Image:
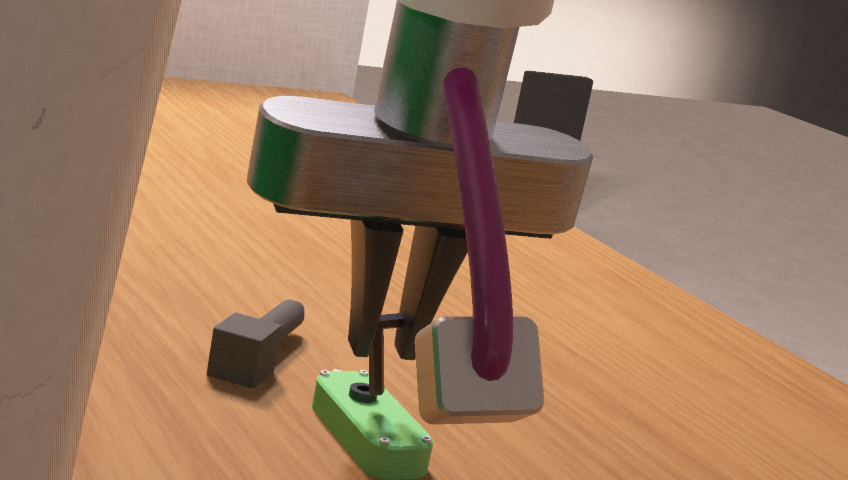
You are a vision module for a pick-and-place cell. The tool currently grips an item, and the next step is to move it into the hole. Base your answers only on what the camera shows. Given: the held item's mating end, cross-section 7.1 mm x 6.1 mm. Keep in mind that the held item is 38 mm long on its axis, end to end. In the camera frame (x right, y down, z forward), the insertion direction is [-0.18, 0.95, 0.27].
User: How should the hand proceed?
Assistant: Tilt the item's top 10.6° right, pivoting on its tip. Turn it 9.3° counterclockwise, as seen from its top. Shift the item 0.61 cm left and 1.20 cm farther from the camera. Then slide it straight in.
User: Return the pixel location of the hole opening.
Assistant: [364, 388]
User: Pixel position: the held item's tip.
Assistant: [376, 393]
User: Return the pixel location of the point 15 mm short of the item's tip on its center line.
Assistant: [376, 362]
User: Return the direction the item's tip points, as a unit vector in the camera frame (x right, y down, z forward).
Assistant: [0.00, 0.96, 0.28]
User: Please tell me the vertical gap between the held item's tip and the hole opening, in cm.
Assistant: 0.38
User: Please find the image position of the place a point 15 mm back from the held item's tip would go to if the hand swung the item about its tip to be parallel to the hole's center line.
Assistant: [382, 362]
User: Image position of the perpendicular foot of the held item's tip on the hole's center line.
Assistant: [365, 380]
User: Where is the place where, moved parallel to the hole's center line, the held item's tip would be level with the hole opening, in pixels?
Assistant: [375, 400]
